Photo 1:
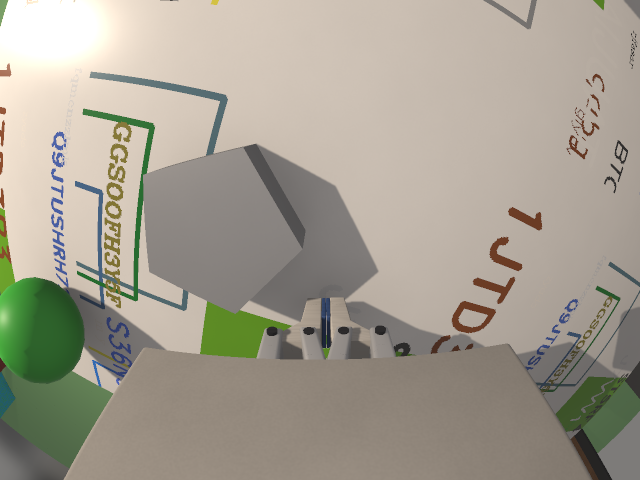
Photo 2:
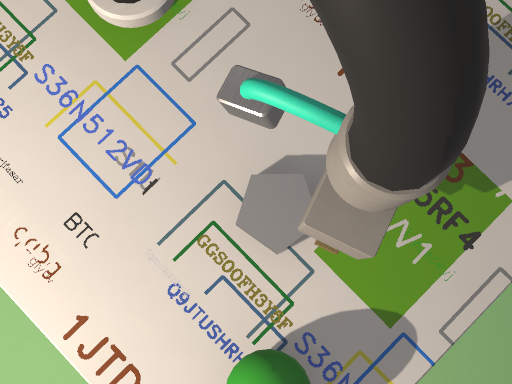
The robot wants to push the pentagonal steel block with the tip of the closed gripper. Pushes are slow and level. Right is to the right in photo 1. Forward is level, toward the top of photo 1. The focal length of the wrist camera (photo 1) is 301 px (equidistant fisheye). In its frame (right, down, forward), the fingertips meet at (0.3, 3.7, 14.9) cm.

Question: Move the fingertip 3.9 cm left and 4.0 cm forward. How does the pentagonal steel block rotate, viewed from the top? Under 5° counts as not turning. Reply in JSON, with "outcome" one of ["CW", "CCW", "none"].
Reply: {"outcome": "none"}

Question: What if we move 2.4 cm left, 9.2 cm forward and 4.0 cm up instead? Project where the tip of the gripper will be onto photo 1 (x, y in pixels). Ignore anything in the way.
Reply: (242, 120)
